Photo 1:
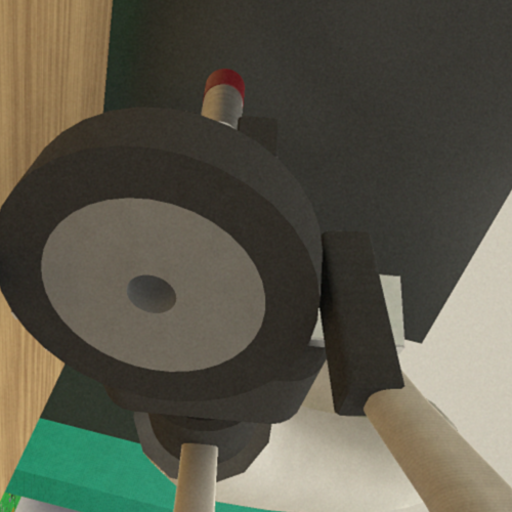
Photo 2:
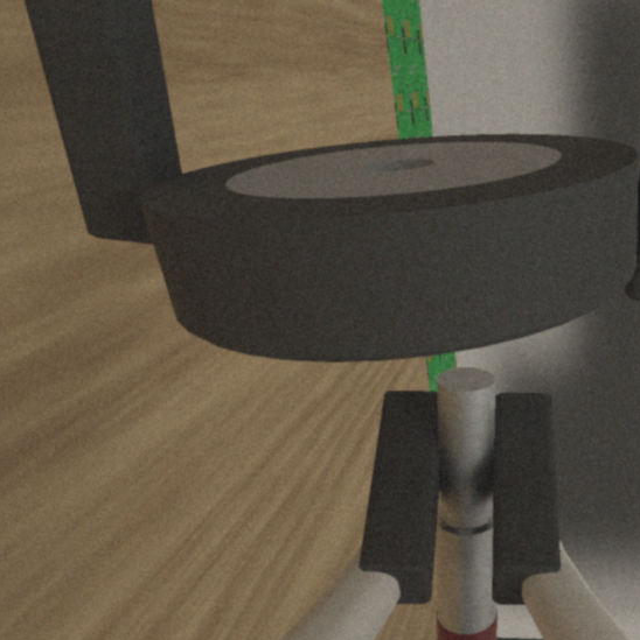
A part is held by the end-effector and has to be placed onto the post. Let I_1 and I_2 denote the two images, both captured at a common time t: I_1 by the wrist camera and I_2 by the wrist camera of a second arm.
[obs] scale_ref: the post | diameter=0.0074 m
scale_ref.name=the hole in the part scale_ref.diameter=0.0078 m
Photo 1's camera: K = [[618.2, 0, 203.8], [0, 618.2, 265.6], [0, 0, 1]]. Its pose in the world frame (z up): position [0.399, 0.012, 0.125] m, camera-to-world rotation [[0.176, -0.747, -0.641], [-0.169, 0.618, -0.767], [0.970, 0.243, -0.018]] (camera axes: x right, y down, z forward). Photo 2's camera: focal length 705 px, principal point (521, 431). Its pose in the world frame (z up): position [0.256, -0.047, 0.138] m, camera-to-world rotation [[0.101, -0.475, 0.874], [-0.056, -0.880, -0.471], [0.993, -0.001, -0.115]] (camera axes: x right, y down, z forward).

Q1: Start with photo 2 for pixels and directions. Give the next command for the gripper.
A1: Swing the part's tail end 5° right, pivoting on its leading end. Move the part 6.1 mm right and 1.1 mm away from the camera. Then push it straight on.
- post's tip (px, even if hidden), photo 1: (210, 197)
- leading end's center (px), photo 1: (168, 246)
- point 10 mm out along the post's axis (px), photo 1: (206, 229)
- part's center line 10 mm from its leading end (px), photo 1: (154, 285)
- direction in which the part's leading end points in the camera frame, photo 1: [0.17, -0.63, 0.76]
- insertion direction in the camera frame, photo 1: [0.08, -0.64, 0.77]
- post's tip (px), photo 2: (466, 378)
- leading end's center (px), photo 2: (412, 276)
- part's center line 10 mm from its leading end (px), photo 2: (400, 186)
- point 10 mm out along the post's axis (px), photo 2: (466, 302)
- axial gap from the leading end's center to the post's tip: 13.5 mm
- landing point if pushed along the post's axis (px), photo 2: (417, 382)
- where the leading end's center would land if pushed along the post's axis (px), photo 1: (177, 201)
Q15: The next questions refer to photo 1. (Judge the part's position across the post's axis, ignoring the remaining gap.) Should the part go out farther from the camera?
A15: No
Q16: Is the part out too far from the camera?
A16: Yes
